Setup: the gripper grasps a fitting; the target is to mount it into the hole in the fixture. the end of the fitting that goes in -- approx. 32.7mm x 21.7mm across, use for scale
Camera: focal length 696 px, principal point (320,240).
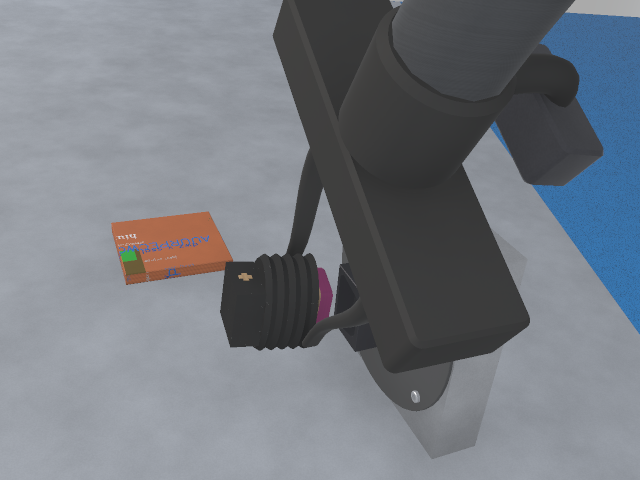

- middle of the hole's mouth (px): (346,308)
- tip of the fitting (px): (324,300)
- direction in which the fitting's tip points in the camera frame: [0.94, 0.00, 0.33]
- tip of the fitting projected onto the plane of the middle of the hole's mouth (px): (346,296)
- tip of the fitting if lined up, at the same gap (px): (324,312)
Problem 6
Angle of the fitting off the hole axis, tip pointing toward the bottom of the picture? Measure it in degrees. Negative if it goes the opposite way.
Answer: 9
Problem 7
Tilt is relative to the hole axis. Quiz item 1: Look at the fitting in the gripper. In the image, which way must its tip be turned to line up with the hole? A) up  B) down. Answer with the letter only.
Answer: A
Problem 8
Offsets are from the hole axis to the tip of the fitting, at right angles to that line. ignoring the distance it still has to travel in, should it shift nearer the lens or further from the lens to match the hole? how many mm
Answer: further from the lens, 3.4 mm
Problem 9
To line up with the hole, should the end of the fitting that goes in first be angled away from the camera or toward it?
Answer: away
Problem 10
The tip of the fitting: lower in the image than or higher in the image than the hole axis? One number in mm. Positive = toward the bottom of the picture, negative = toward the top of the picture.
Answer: -6.6
